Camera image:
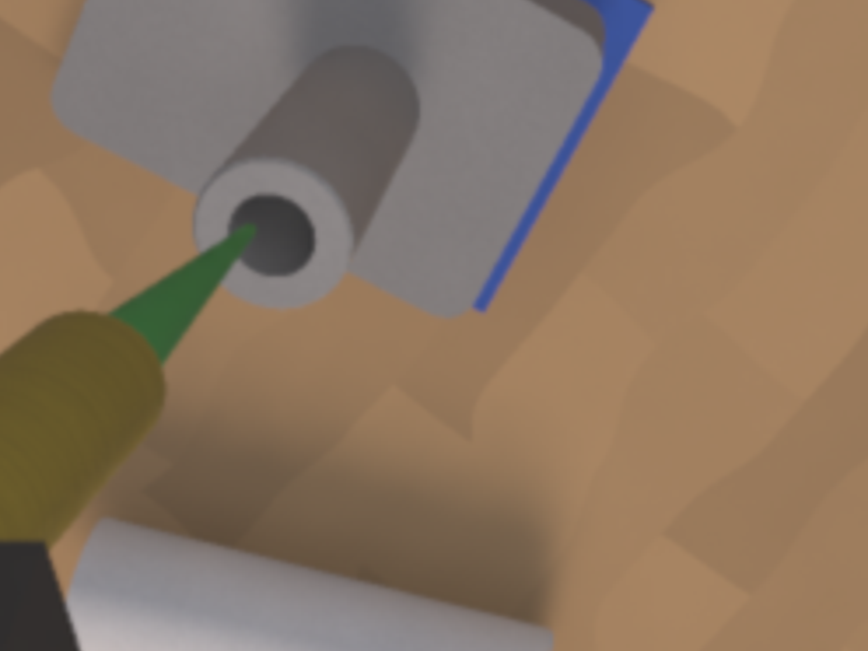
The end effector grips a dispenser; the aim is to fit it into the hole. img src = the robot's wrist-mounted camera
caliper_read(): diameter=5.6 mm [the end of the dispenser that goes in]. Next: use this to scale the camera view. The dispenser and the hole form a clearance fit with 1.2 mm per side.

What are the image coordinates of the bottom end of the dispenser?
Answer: [249, 229]

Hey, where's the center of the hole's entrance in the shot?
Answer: [271, 236]

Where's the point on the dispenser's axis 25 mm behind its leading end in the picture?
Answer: [171, 304]

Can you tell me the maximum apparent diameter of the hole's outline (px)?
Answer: 91

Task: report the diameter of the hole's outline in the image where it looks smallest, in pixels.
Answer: 80

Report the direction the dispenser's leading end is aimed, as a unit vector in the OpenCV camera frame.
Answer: [-0.02, -0.34, 0.94]

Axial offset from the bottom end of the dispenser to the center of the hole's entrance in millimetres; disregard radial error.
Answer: 8.2 mm

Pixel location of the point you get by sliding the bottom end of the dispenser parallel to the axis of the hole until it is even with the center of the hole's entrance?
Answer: [271, 200]

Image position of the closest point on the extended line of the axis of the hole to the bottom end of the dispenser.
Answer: [250, 267]

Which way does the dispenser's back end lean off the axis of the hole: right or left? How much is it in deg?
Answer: 1 deg right

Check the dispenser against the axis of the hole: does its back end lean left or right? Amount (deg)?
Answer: 1 deg right

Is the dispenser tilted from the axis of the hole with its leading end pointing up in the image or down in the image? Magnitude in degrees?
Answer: 7 deg down

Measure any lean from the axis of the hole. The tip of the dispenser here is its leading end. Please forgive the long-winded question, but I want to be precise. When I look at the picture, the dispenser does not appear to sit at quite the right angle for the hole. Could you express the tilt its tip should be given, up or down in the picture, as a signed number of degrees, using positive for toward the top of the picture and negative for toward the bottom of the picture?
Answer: +7°

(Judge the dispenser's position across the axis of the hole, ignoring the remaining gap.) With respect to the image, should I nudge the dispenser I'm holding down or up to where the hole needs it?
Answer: down

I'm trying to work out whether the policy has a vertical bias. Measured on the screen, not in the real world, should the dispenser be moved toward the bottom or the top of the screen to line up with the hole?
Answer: Bottom
